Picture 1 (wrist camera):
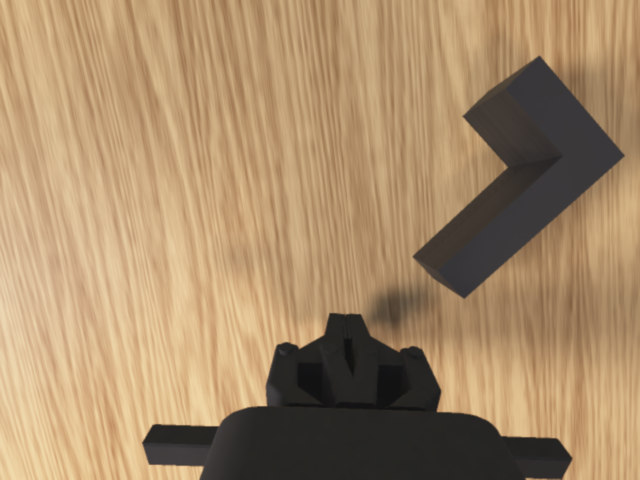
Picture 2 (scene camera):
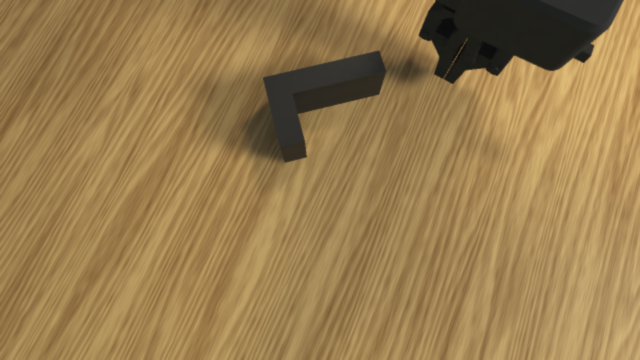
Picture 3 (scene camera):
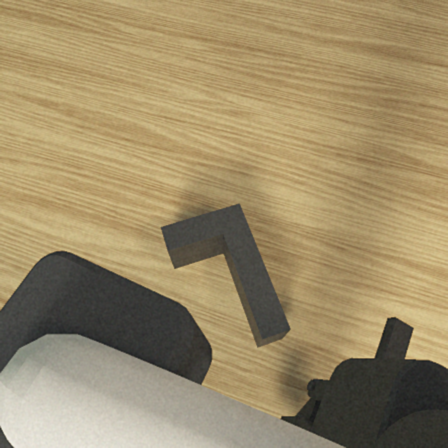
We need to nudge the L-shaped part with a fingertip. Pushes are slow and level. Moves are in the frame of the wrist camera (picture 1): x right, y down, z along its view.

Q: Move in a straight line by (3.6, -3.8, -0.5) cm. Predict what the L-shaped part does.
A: It slides along with almost no turn.

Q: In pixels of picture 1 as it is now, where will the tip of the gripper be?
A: (432, 247)
